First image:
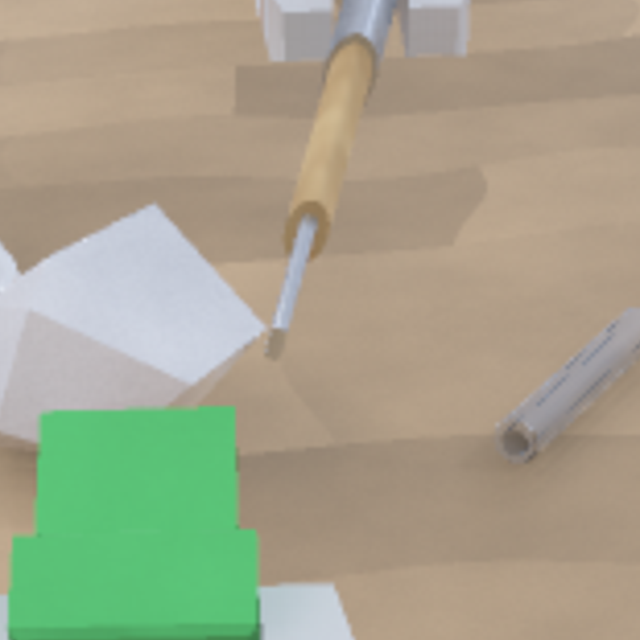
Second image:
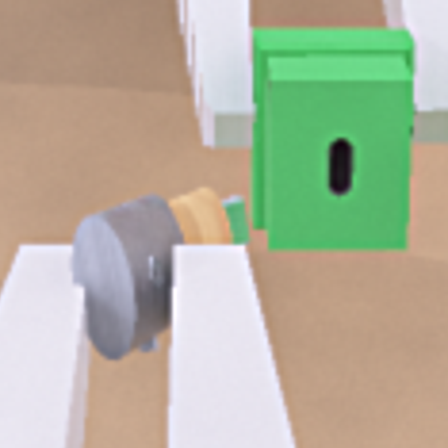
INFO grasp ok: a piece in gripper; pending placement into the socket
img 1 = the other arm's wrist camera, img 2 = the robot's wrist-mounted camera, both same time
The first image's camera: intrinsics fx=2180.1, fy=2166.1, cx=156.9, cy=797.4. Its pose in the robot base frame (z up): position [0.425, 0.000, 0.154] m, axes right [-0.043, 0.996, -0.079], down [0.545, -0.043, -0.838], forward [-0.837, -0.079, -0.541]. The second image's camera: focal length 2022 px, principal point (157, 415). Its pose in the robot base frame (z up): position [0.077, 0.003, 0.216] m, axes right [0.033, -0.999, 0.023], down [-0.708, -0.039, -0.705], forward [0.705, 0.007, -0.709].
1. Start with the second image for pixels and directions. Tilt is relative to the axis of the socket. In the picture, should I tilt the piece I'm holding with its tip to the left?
Yes
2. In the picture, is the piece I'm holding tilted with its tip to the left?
No
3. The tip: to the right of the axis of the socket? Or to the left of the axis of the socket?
left
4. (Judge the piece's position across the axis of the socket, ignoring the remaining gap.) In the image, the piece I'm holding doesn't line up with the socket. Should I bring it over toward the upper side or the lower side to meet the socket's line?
upper
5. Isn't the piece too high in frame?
No
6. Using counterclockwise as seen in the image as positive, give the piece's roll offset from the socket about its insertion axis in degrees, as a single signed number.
11
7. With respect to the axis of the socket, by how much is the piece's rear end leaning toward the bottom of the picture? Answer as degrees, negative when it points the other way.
-9
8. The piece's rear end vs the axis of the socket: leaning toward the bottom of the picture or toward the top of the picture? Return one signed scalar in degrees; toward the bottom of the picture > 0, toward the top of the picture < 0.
-9
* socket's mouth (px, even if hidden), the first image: (144, 488)
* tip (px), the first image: (275, 344)
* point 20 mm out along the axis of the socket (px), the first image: (146, 319)
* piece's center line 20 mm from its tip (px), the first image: (323, 170)
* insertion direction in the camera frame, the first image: [-0.01, 0.84, -0.55]
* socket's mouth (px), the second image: (340, 167)
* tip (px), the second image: (240, 220)
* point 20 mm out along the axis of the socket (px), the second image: (352, 215)
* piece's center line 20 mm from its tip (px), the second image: (192, 244)
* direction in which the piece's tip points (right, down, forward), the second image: [0.26, -0.20, 0.94]
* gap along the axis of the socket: 18 mm
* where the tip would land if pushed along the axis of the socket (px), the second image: (237, 177)
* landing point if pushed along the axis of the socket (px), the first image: (280, 494)
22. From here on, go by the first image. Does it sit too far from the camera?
Yes.
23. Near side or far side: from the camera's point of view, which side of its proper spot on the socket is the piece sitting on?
Far side
